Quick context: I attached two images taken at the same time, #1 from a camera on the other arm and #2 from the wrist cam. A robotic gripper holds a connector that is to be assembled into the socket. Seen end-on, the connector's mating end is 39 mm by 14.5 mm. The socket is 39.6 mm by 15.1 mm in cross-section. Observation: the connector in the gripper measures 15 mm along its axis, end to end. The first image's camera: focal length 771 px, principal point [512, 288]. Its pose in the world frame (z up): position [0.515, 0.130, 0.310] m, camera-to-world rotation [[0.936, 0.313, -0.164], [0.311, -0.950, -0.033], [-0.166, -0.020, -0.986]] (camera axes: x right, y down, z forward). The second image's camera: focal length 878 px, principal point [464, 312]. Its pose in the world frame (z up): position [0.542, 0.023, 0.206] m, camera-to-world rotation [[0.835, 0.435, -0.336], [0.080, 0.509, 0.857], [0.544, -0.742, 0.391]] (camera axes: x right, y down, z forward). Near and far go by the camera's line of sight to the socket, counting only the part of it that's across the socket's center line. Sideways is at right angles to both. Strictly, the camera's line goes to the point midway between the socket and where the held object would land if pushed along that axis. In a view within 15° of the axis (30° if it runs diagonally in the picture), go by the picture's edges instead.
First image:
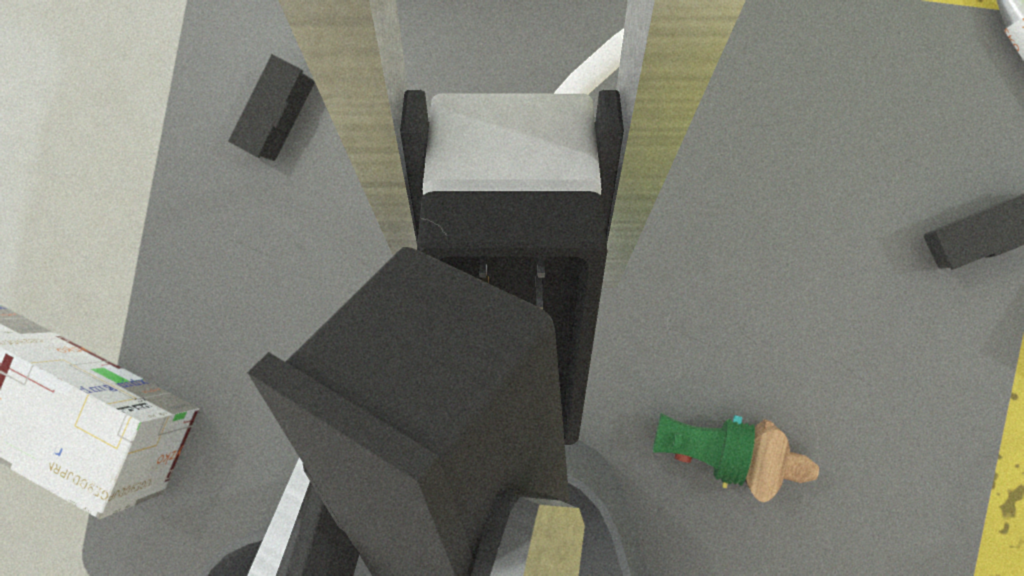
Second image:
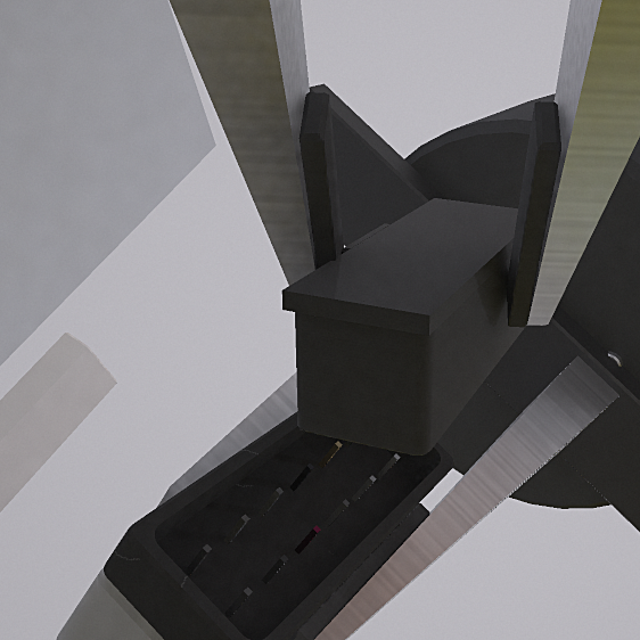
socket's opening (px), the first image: [511, 364]
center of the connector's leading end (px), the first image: [500, 414]
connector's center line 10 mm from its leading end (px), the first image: [434, 499]
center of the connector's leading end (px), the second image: [428, 368]
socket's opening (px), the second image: [319, 489]
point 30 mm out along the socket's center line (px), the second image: [463, 318]
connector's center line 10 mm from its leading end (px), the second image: [431, 289]
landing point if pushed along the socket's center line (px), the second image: [373, 434]
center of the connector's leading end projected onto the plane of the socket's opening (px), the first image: [502, 298]
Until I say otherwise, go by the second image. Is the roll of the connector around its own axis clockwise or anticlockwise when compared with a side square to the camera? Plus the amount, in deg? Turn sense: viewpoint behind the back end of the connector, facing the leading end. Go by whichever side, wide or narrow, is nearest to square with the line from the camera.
20° clockwise
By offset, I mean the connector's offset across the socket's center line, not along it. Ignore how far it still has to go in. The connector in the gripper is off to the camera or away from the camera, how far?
Away from the camera, 13.1 mm.
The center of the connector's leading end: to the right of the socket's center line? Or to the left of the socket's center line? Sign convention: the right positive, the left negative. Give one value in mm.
0.6
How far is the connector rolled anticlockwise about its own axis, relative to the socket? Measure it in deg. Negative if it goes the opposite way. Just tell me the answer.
7
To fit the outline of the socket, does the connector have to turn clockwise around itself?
yes
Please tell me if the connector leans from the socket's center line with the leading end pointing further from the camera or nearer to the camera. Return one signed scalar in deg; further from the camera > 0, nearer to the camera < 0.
-5
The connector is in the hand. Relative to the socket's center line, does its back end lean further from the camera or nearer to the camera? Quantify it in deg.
5° further
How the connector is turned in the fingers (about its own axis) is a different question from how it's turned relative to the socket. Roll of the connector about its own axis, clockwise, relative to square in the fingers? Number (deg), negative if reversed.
21
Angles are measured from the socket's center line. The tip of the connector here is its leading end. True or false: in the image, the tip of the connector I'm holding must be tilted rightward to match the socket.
False
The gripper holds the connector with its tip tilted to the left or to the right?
The tip is tilted to the right.
